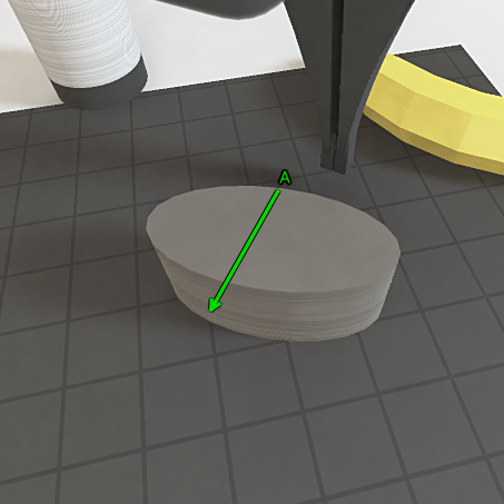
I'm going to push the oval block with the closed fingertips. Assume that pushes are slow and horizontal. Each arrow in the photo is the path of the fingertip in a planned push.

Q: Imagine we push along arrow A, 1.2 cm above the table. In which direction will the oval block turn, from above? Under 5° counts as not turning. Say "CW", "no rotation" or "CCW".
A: CCW
